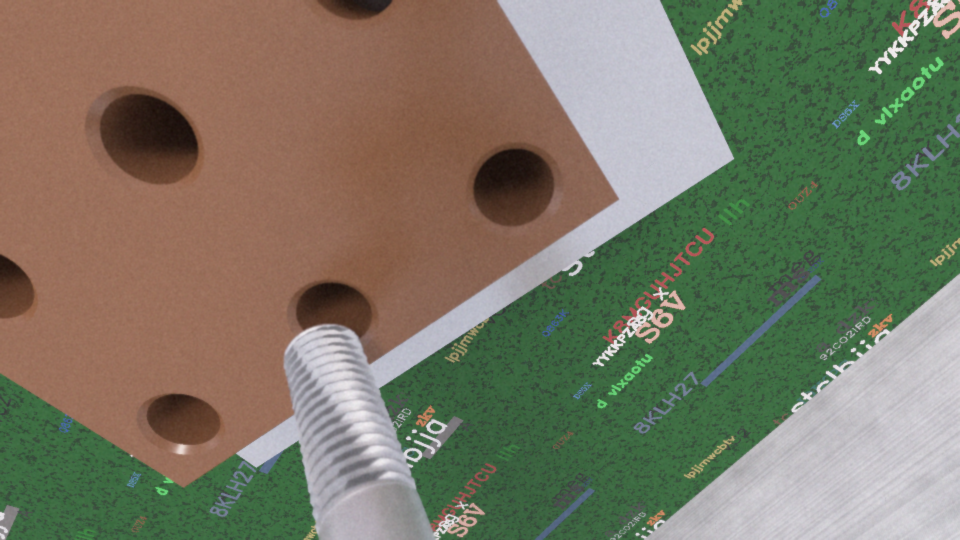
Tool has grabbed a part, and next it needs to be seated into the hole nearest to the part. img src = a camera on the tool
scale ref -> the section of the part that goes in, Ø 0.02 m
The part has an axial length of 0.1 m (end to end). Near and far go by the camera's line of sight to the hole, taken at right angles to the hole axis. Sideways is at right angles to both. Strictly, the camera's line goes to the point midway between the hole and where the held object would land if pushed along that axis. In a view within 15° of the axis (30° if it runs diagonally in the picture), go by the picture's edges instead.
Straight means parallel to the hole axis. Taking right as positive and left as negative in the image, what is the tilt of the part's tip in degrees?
-20°
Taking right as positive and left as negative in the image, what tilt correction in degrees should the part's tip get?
20°
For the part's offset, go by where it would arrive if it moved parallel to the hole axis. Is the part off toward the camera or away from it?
away
